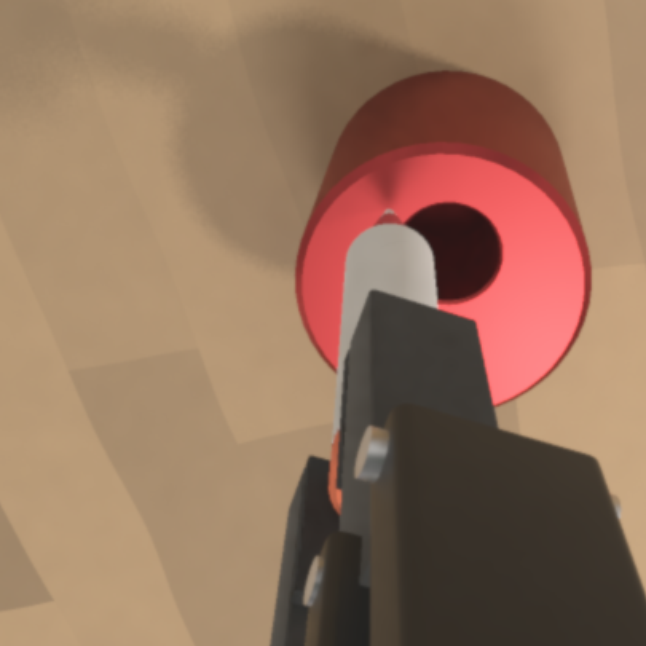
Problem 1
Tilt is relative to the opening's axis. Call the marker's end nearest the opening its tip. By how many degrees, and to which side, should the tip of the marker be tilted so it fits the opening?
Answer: 4° to the right
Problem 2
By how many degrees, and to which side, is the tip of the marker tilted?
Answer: 4° to the left
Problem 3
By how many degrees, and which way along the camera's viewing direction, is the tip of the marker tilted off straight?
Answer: 2° toward the camera
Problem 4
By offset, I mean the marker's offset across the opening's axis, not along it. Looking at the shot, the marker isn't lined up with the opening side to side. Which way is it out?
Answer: Left
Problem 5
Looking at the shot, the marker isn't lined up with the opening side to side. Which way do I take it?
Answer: Right
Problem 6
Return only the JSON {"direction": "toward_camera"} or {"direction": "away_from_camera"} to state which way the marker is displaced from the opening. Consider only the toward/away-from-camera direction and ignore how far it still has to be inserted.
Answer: {"direction": "toward_camera"}
